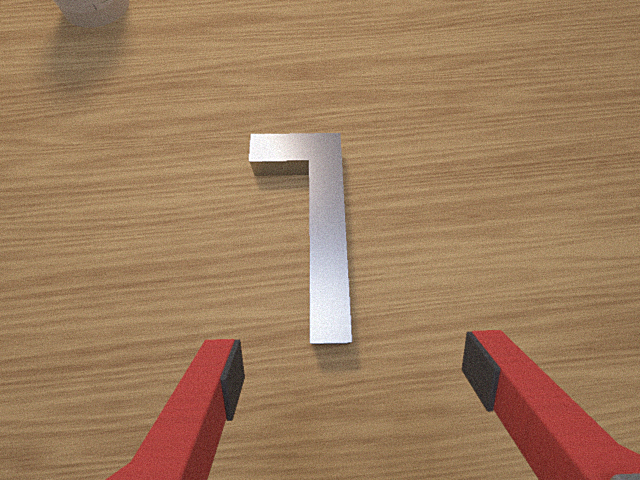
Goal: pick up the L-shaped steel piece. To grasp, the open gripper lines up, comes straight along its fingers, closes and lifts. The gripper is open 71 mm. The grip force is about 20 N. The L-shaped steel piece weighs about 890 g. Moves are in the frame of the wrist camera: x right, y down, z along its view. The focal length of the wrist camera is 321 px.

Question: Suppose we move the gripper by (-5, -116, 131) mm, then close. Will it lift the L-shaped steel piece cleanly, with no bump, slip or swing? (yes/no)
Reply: no

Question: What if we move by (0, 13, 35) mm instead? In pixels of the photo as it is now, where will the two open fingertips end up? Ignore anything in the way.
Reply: (262, 359) and (427, 353)

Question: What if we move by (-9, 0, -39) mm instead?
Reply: (152, 431) and (508, 419)

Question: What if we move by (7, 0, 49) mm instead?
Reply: (281, 320) and (430, 315)

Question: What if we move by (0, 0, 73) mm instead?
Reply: (274, 309) and (404, 305)

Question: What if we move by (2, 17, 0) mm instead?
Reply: (249, 411) and (469, 403)

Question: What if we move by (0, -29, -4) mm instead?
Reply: (240, 267) and (468, 260)

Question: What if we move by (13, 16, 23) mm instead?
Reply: (289, 378) and (469, 371)
